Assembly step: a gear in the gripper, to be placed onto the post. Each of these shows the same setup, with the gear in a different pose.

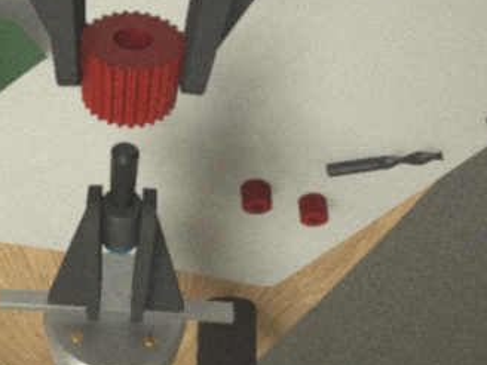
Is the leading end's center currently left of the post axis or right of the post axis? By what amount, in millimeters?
0.0 mm

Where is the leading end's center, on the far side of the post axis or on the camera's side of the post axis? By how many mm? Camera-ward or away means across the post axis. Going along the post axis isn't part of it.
0.0 mm

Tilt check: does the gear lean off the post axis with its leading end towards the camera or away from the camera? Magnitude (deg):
0.0°
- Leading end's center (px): (129, 94)
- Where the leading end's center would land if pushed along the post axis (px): (125, 149)

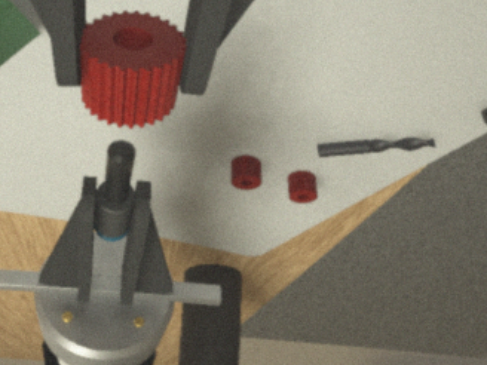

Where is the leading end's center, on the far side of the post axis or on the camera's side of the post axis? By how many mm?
Far side, 1.5 mm

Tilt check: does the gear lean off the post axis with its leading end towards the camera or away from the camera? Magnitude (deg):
Towards, 5.2°
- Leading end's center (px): (129, 94)
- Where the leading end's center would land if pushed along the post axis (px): (122, 144)

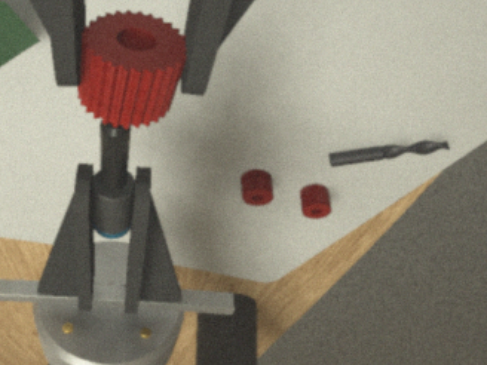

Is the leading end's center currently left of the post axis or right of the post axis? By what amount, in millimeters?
Right, 2.0 mm

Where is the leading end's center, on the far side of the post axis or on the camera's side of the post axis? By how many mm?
Camera's side, 0.1 mm

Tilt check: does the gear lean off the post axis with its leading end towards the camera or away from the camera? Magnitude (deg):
Away, 0.2°
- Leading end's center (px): (124, 94)
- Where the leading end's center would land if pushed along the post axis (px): (123, 121)

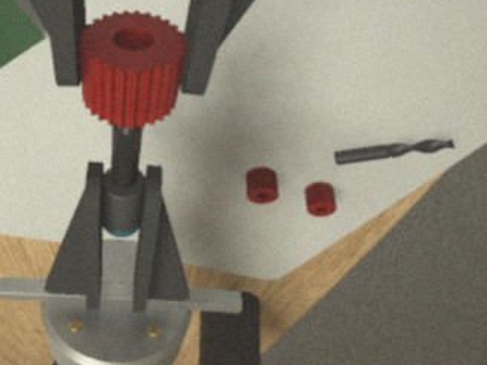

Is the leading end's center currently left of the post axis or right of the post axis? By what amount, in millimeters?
0.0 mm

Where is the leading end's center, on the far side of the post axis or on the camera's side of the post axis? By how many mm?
Far side, 0.1 mm

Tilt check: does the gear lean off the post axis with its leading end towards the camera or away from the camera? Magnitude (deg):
Away, 0.4°
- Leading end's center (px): (129, 94)
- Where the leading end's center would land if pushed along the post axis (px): (127, 119)

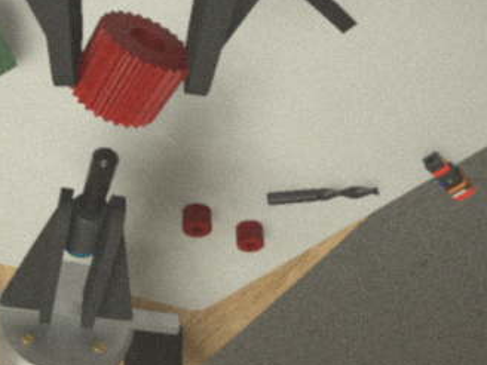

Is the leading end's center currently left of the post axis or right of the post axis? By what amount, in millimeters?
Left, 2.8 mm

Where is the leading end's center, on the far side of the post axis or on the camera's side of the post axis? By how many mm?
Camera's side, 7.4 mm

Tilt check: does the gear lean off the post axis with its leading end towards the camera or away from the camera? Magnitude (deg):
Towards, 6.1°
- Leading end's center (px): (113, 95)
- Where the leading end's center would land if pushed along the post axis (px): (92, 168)

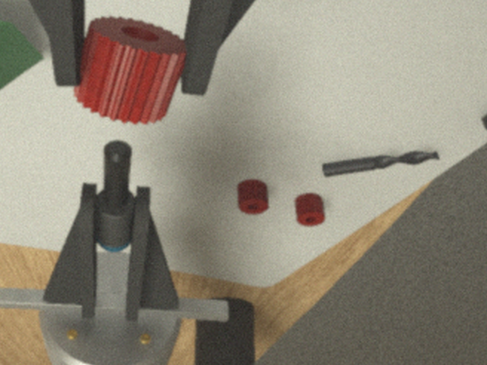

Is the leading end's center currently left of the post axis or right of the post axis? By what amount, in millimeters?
Right, 0.2 mm

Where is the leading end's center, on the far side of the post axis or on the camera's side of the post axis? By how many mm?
Camera's side, 4.1 mm

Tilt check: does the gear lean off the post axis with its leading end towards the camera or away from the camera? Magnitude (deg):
Towards, 18.0°
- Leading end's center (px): (120, 100)
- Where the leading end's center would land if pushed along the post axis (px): (117, 157)

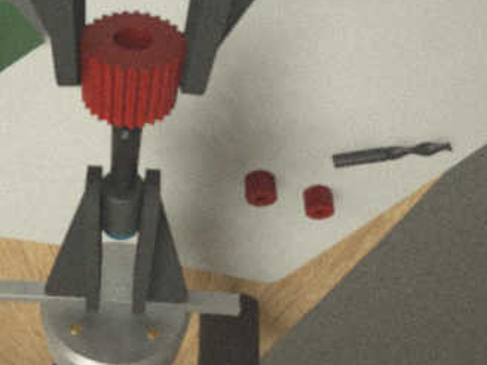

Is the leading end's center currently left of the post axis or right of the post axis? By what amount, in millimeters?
0.0 mm

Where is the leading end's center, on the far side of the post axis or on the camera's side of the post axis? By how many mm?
Camera's side, 0.1 mm

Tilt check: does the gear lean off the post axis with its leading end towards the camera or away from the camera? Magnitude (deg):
Away, 0.2°
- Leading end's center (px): (129, 94)
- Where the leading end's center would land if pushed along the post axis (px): (127, 124)

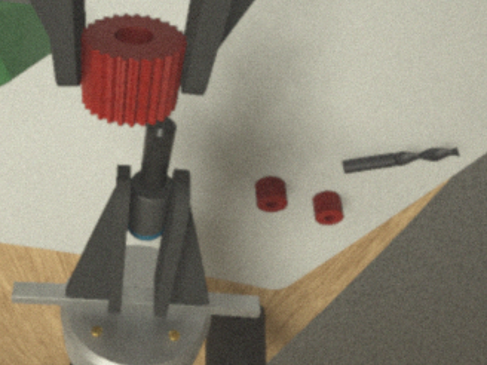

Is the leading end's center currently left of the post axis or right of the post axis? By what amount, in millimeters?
Left, 9.2 mm

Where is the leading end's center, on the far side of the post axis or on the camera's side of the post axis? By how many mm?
Camera's side, 3.6 mm

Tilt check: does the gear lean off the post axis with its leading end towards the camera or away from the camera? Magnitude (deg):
Towards, 7.1°
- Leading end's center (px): (129, 97)
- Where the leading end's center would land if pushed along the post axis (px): (127, 127)
